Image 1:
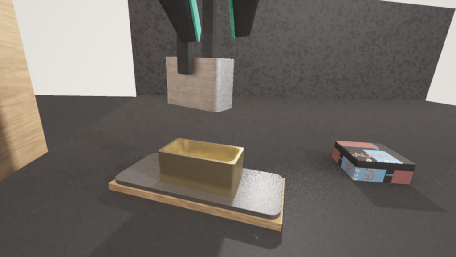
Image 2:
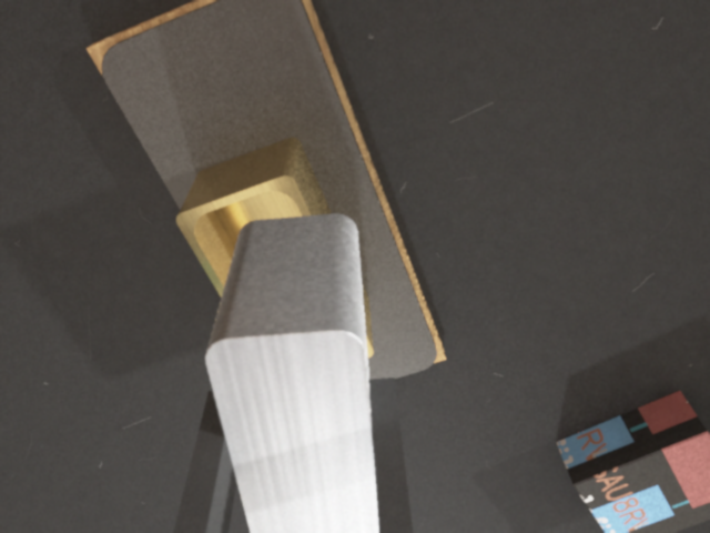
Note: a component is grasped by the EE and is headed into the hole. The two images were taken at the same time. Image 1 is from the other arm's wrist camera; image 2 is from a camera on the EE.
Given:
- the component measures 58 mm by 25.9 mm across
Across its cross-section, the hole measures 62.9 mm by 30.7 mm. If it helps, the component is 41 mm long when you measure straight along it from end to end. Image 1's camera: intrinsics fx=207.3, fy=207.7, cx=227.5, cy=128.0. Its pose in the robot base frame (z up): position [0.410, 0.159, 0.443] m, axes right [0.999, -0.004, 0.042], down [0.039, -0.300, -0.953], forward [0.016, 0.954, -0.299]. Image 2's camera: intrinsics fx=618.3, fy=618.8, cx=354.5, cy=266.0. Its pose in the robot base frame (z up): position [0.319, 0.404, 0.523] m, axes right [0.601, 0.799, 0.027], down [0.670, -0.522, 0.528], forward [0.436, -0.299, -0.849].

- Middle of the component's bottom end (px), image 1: (198, 105)
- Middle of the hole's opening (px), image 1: (202, 149)
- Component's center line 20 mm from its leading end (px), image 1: (198, 82)
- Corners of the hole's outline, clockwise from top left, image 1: (161, 150), (179, 138), (241, 148), (232, 162)
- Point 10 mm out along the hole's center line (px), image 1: (202, 138)
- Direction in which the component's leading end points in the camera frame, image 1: [-0.04, 0.95, 0.30]
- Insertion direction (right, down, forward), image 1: [-0.04, 0.95, 0.30]
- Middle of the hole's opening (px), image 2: (281, 291)
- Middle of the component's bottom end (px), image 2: (310, 325)
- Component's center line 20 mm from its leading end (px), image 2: (307, 383)
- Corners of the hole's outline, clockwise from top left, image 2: (184, 220), (286, 184), (365, 352), (278, 379)
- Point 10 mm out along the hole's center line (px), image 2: (279, 311)
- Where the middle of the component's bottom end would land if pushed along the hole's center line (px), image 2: (314, 248)
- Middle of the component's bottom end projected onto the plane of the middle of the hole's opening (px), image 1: (198, 142)
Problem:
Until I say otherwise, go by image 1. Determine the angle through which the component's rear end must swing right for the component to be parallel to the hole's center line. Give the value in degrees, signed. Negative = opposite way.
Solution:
0
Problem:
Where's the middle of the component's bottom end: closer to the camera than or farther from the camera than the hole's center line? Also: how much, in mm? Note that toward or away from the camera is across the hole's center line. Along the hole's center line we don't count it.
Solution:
17 mm farther
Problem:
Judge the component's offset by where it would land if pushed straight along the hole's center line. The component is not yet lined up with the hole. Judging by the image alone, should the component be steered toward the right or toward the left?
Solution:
Toward the right
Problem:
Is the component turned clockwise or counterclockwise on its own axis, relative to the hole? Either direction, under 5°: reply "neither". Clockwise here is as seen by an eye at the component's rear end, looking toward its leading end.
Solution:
Clockwise
